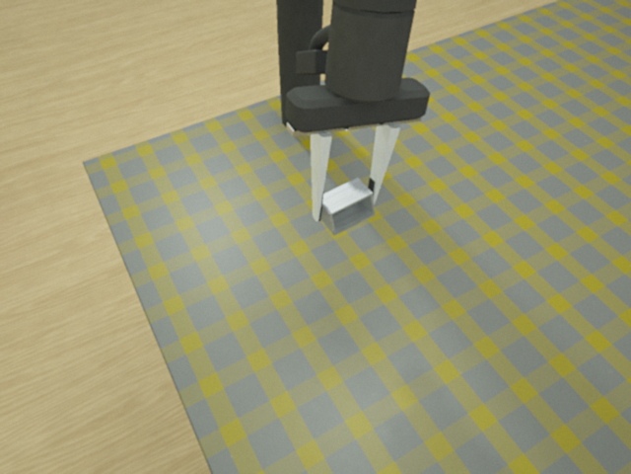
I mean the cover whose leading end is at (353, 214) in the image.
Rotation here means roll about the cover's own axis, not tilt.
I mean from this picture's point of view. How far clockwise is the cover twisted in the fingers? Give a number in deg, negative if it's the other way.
-17
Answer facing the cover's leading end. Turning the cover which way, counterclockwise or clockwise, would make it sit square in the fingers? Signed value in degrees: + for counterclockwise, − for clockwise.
-17
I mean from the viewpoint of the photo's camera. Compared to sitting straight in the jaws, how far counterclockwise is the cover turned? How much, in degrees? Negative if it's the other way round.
17
